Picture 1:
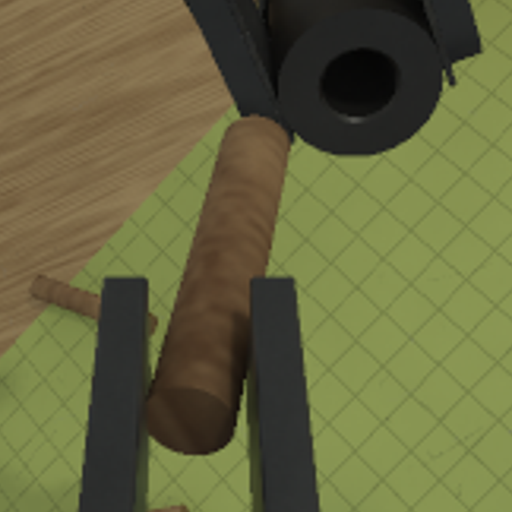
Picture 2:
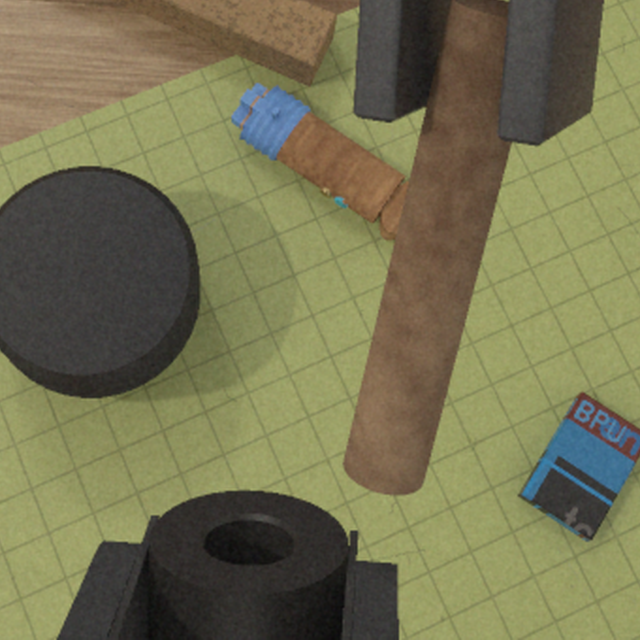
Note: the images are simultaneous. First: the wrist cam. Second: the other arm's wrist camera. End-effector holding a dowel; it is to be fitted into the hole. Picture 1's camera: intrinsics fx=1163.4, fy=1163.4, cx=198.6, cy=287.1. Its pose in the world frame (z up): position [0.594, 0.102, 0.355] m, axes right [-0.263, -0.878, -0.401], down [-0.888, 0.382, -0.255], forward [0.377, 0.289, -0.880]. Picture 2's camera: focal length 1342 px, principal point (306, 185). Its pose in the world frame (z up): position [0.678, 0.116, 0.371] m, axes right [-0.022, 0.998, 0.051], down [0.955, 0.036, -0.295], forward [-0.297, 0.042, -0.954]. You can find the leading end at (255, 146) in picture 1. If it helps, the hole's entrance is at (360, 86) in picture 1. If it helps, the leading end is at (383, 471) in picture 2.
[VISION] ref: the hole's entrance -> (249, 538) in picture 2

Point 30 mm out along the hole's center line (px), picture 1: (390, 210)
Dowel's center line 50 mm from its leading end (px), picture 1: (191, 412)
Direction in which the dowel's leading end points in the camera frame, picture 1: [0.16, -0.60, 0.78]
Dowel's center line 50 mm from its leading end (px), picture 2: (494, 20)
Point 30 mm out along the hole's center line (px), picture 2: (259, 285)
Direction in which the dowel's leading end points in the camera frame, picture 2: [-0.19, 0.92, 0.33]
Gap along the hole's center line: 11.0 mm
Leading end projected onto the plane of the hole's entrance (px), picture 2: (377, 563)
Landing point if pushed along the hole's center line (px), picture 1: (252, 104)
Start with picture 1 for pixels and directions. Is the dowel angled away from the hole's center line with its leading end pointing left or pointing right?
Right
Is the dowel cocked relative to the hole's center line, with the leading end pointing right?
Yes
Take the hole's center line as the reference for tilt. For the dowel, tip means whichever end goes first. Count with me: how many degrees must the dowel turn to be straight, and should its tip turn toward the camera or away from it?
2 degrees, toward the camera.
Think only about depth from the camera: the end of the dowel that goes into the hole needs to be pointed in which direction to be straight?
Toward the camera
